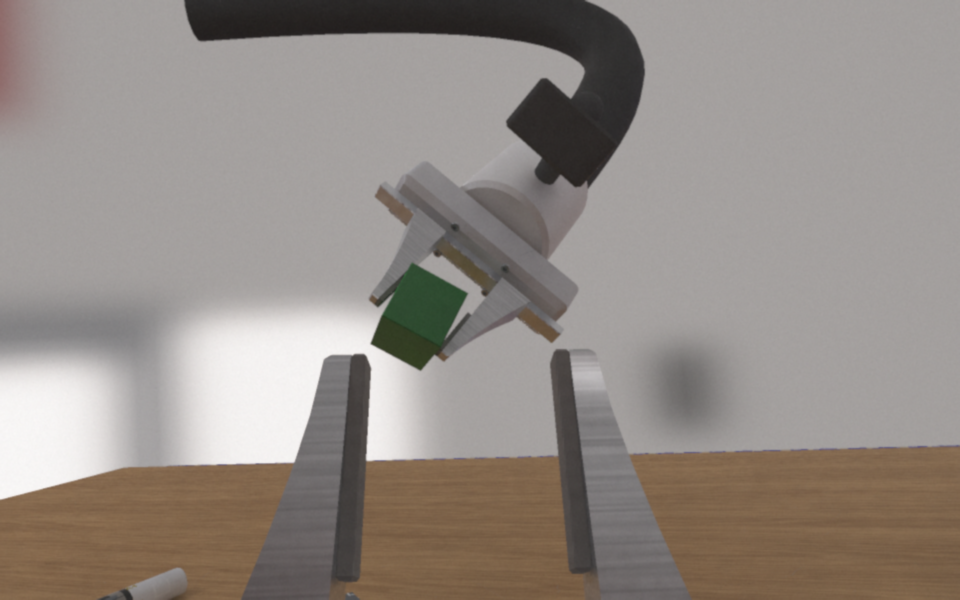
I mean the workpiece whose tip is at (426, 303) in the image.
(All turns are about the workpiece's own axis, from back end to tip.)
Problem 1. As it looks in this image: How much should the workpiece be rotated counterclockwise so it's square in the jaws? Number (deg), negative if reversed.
-12
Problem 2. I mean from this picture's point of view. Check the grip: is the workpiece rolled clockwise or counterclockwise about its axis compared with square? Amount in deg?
Counterclockwise, 12°
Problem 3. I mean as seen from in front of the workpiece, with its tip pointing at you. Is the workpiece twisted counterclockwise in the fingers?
Yes
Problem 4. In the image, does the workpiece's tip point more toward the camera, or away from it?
Toward
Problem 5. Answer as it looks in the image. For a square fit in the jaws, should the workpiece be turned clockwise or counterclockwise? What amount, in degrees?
Clockwise, 12°
